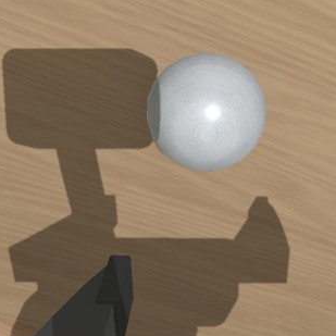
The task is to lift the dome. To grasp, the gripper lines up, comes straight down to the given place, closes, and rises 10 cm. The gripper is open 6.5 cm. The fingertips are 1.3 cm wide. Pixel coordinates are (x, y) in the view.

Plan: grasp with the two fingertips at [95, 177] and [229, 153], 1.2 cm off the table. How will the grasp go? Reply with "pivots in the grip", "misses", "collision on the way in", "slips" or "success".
collision on the way in
